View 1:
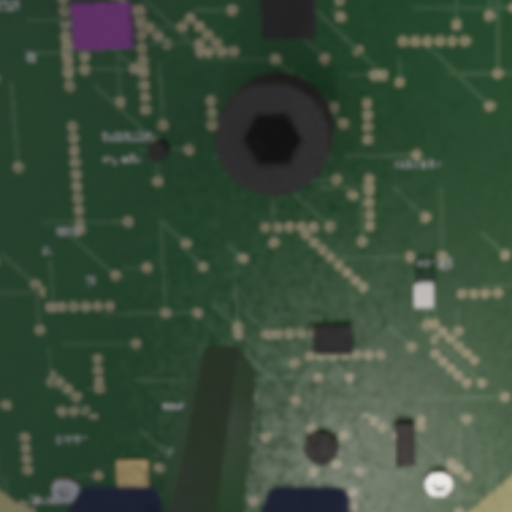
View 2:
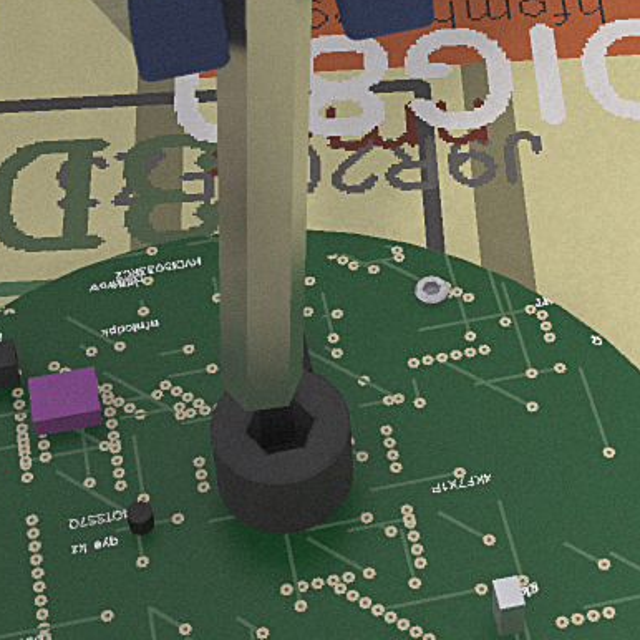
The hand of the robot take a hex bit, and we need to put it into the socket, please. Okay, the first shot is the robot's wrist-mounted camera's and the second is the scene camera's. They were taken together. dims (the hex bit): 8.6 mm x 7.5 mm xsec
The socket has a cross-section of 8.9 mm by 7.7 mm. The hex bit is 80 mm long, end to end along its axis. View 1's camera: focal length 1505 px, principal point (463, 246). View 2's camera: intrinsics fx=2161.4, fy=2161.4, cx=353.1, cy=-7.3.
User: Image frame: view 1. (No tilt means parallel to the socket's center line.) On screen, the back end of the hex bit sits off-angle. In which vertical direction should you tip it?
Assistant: Down
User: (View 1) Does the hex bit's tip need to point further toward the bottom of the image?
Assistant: No
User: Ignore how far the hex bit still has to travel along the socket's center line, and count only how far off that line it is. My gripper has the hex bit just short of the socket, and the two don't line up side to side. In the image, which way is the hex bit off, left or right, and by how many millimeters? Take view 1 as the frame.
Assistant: Left, 3.5 mm
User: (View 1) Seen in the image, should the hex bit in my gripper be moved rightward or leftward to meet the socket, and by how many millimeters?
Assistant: Rightward, 3.5 mm
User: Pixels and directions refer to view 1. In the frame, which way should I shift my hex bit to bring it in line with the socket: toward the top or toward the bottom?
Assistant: top
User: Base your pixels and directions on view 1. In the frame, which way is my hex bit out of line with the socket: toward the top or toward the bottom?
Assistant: bottom
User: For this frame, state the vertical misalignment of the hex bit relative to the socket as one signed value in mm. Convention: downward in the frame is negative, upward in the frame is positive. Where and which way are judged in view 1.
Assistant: -23.0 mm
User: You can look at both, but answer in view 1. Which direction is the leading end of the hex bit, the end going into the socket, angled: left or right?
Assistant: left
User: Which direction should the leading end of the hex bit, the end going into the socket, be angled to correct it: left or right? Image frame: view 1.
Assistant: right
